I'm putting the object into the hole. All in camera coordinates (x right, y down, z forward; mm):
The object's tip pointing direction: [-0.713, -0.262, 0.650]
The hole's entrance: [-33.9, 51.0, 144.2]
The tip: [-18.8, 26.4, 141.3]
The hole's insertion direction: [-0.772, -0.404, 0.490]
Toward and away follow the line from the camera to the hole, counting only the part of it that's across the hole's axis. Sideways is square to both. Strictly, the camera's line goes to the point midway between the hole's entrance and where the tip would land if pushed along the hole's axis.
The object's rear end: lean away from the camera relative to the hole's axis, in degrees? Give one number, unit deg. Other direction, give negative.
-13
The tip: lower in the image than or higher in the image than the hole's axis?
higher
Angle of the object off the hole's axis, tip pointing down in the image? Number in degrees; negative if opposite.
1
